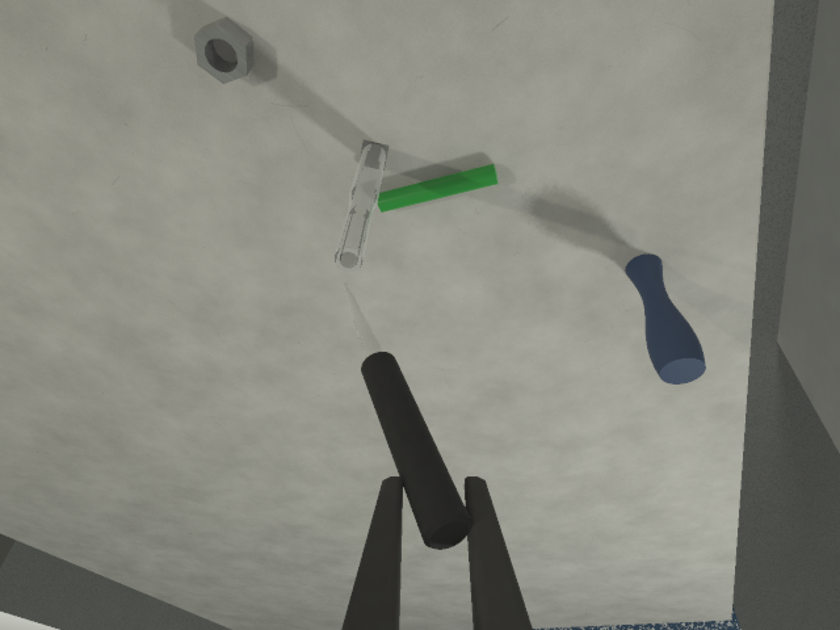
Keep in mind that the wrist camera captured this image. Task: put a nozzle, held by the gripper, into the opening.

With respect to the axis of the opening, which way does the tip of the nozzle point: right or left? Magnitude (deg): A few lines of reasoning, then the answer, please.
Tip at (343, 281)
50 mm back along its center line: (378, 364)
If it were straight, that would be at (322, 369)
The difference has a component of 53.0 px right
At about 3.53 px/mm, that's 53.0 / 3.53 = 15.0 mm
Its rear end leans asin(15.0 / 50) = 17° that way, so its tip points left
Answer: Left, 17°
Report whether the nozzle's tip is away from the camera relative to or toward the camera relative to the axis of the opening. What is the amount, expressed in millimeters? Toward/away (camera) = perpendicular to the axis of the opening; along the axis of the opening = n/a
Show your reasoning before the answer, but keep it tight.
Tip at (343, 281), opening at (348, 260)
Gap along the axis ≈ 17.2 mm
Pushed straight in, it lands at (348, 259)
Its miss has a component of 0.6 px toward the camera
Scale that way ≈ 2.26 px/mm
Offset = 0.6 / 2.26 = 0.3 mm
Answer: Toward, 0.3 mm
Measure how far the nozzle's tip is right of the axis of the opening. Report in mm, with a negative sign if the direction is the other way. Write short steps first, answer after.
Tip at (343, 281), opening at (348, 260)
Gap along the axis ≈ 17.2 mm
Pushed straight in, it lands at (348, 259)
Its miss has a component of 0.3 px right
Scale that way ≈ 2.59 px/mm
Offset = 0.3 / 2.59 = 0.1 mm
Answer: 0.1
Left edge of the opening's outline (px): (339, 257)
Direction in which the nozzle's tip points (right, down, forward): [-0.31, -0.53, 0.79]
